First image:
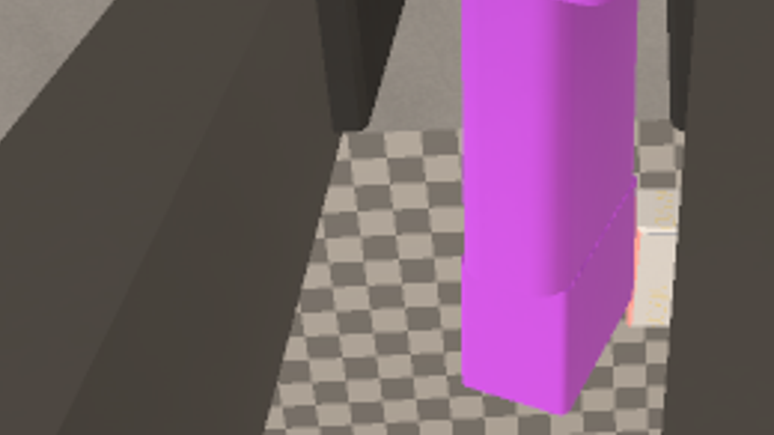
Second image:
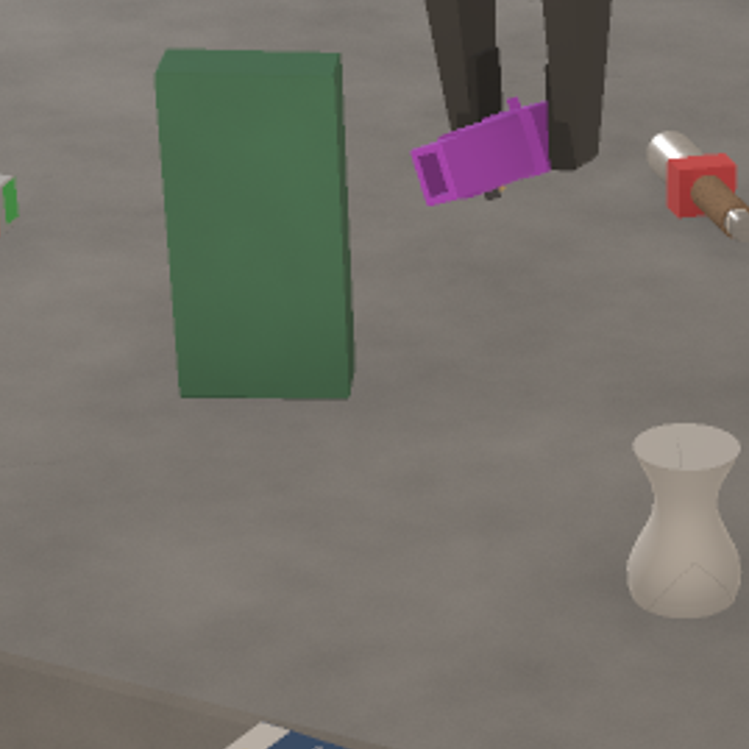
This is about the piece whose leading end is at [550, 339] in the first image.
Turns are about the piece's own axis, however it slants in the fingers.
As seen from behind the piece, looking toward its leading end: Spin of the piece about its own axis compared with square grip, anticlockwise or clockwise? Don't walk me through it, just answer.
clockwise
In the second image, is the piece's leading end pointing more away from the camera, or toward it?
toward
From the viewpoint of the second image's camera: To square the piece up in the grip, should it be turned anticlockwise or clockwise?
clockwise
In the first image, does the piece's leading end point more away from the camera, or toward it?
away
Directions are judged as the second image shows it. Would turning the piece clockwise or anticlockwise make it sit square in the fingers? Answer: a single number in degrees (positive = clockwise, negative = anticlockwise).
18.0
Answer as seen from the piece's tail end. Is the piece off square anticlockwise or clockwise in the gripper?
clockwise
